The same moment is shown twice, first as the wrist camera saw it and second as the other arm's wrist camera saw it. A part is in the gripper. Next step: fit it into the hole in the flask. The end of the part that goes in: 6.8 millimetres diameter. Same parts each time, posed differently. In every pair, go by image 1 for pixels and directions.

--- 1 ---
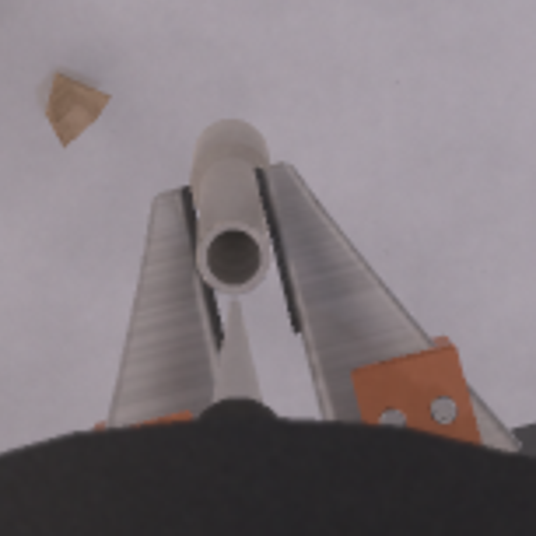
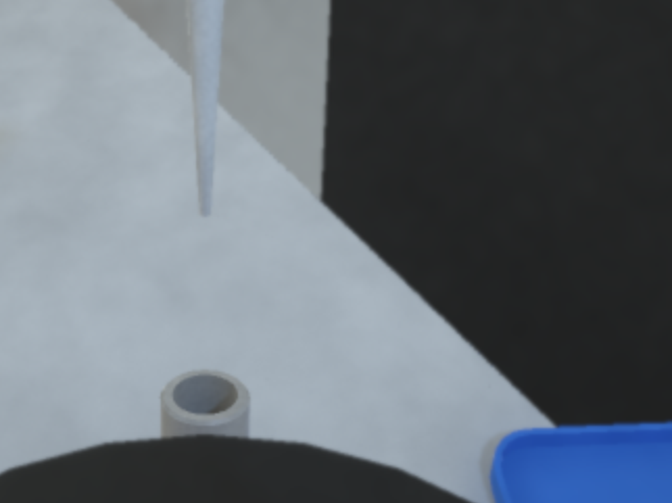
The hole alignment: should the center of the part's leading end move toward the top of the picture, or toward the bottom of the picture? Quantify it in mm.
0.0 mm
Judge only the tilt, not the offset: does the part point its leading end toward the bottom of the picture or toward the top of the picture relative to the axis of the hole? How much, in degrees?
0.0°
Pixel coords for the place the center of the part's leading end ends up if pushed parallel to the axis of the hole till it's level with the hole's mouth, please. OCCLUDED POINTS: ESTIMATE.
(233, 257)
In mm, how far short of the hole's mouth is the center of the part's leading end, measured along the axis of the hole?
23.7 mm

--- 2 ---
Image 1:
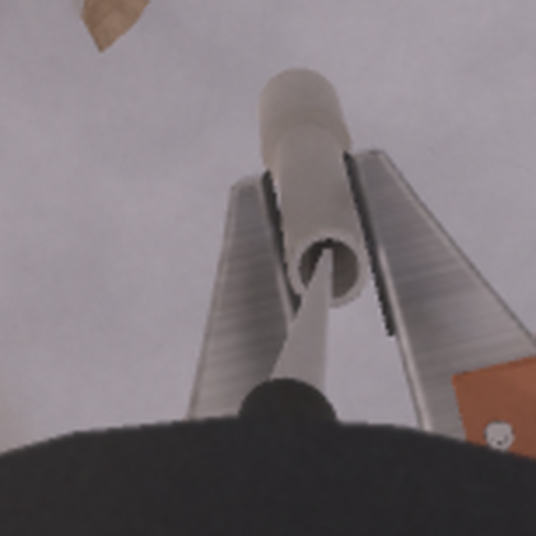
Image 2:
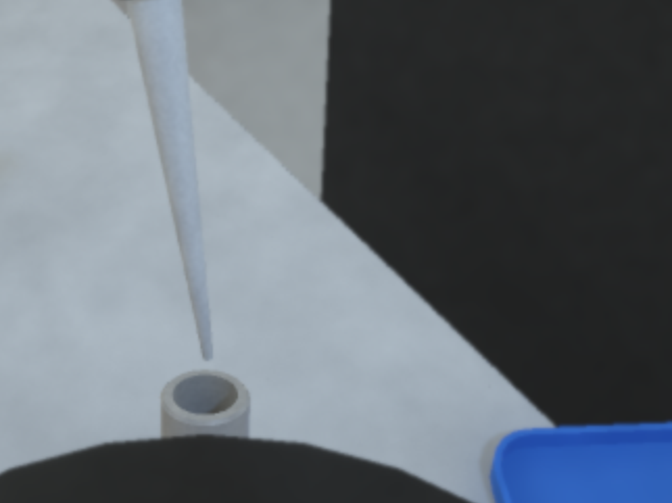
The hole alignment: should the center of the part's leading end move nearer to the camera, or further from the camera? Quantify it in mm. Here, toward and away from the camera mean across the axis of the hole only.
Further, 3.3 mm
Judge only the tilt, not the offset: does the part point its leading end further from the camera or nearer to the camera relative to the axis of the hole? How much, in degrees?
Further, 2.7°
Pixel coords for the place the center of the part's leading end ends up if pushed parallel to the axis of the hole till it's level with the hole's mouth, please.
(326, 245)
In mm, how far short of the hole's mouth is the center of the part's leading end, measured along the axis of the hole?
2.9 mm
